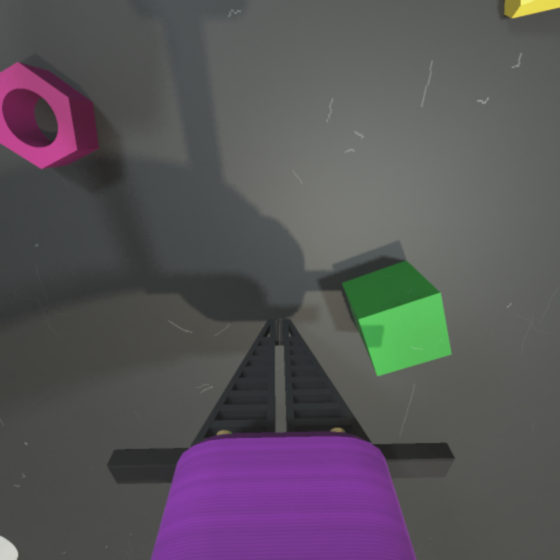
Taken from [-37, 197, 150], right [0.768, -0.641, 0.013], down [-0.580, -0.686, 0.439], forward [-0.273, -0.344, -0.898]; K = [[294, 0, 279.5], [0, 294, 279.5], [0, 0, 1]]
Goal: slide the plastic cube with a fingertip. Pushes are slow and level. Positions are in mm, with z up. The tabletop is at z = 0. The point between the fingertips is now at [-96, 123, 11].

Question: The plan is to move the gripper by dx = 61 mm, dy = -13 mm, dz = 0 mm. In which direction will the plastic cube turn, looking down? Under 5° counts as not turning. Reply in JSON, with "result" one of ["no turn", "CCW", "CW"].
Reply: {"result": "CW"}
